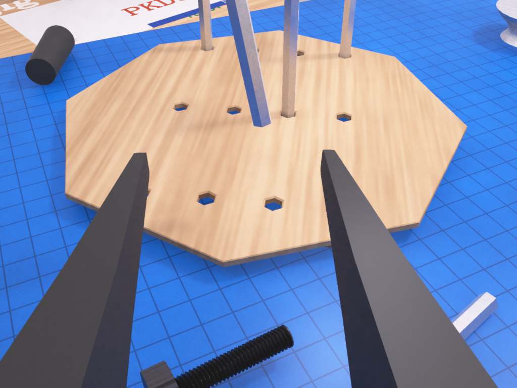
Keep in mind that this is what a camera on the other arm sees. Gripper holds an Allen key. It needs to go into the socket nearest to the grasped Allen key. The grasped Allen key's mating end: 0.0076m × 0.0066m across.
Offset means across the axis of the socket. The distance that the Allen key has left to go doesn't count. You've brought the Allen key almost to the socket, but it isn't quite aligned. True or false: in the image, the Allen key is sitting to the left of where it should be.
True
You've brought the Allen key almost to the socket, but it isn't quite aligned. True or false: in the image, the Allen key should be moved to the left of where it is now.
False
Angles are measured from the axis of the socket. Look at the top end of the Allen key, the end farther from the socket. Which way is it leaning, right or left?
Left
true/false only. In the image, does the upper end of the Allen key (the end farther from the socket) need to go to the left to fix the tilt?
false
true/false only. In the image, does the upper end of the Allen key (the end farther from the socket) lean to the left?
true
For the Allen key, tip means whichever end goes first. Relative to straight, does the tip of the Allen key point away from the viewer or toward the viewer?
toward
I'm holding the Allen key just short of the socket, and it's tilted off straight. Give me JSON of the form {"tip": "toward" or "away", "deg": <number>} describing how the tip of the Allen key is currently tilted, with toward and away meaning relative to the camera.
{"tip": "toward", "deg": 4}
